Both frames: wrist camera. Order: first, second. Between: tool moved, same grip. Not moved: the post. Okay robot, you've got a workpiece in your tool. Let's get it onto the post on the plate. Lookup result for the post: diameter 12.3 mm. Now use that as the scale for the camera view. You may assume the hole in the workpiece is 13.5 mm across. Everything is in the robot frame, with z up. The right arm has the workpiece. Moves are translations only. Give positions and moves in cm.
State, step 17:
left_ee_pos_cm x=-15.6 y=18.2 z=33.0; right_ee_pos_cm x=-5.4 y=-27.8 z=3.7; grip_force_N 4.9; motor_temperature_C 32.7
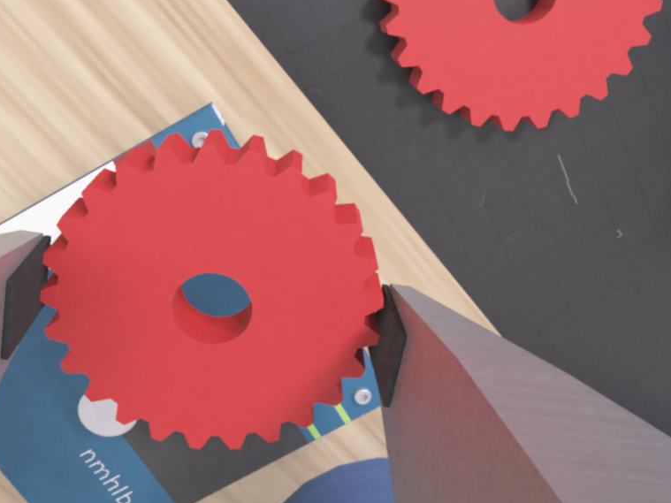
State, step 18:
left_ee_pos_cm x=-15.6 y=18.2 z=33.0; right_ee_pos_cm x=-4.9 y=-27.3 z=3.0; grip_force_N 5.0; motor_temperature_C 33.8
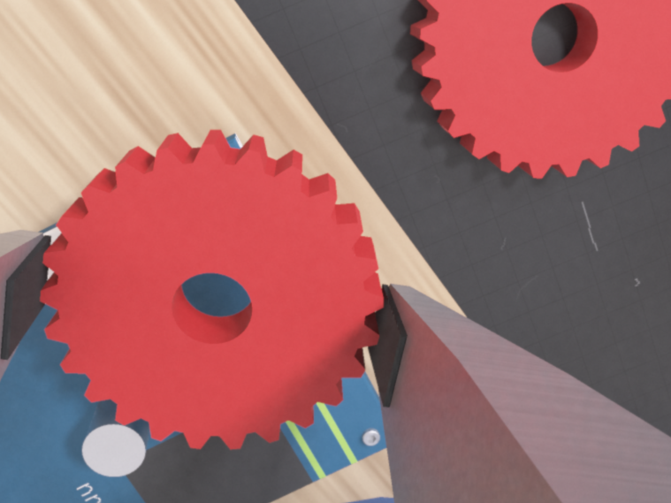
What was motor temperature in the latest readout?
33.8 C

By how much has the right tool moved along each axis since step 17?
x=0.5 y=0.5 z=-0.7
